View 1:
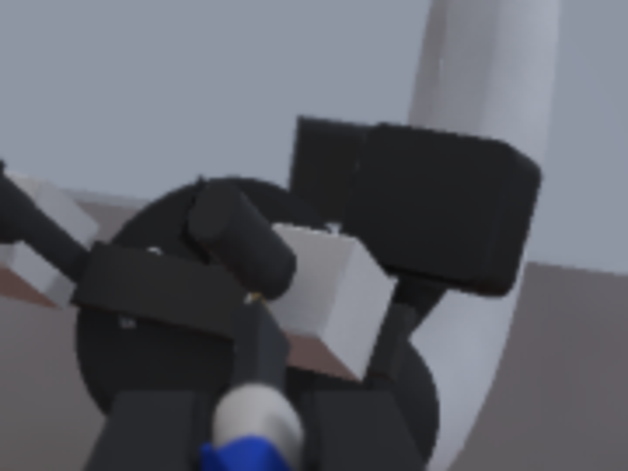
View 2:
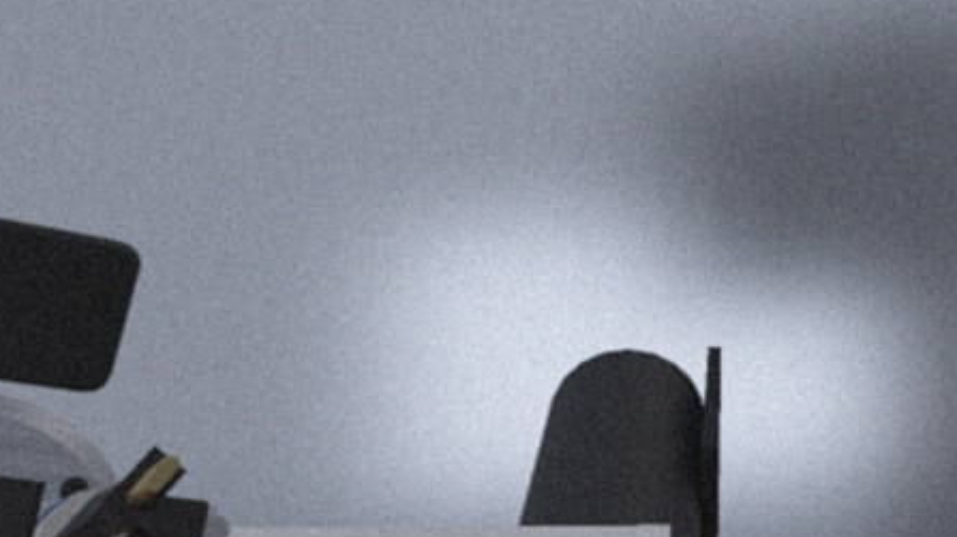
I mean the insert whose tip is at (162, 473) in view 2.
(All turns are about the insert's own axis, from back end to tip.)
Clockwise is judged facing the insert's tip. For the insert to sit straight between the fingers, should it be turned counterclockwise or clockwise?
counterclockwise
